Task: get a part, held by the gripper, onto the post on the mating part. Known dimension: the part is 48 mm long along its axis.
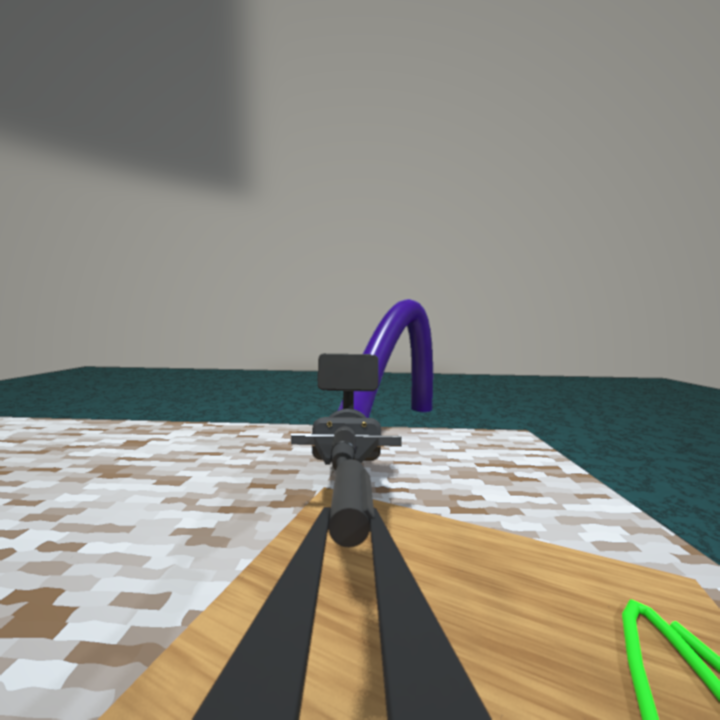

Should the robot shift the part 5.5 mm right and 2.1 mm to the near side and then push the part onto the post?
Not yet. That move goes the wrong way. Move the part 5.5 mm left and 2.1 mm to the near side. Then slide it straight on.
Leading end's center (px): [350, 474]
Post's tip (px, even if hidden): [341, 469]
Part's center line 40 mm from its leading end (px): [349, 516]
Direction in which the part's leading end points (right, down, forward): [-0.02, -0.09, 1.00]
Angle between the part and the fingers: 5°
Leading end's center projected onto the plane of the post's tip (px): [350, 473]
